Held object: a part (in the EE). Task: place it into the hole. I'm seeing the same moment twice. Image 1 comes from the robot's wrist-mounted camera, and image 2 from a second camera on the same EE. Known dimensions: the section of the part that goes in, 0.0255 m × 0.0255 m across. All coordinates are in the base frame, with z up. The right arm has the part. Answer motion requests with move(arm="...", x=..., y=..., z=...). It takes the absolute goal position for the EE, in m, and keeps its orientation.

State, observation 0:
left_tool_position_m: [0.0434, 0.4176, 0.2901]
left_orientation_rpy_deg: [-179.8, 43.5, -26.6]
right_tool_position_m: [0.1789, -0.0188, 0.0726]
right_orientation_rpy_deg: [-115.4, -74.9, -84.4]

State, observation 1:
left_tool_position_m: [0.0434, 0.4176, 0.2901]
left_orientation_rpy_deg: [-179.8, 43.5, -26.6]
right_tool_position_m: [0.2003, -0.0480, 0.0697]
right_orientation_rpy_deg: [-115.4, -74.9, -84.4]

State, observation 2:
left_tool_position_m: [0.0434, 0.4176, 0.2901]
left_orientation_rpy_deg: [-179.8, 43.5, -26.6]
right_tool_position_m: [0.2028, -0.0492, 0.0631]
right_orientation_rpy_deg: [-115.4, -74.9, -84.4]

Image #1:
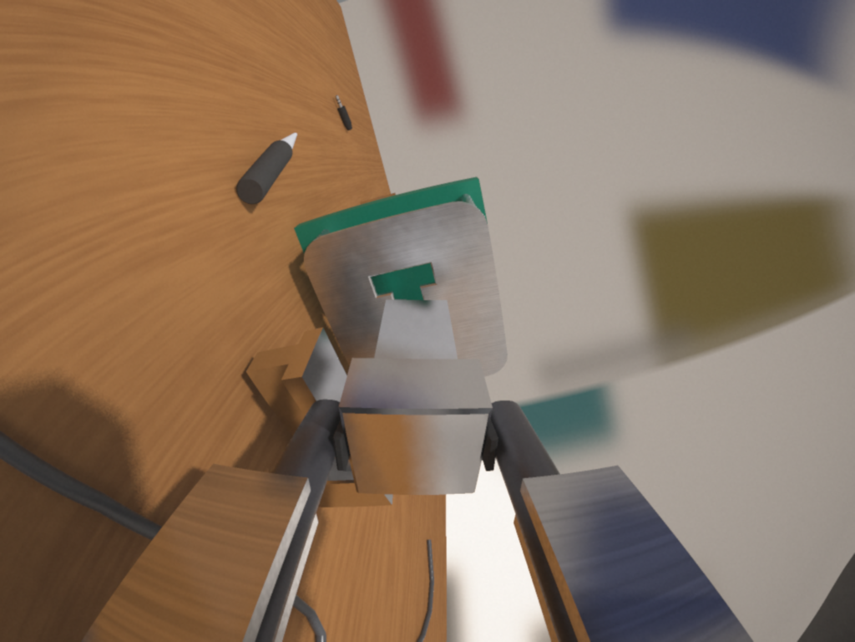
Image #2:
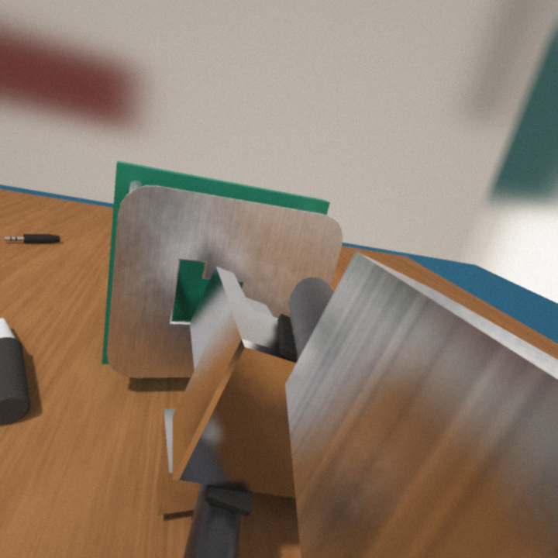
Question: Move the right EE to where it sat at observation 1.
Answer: move(arm="right", x=0.2003, y=-0.0480, z=0.0697)
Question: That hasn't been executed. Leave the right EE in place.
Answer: move(arm="right", x=0.2028, y=-0.0492, z=0.0631)
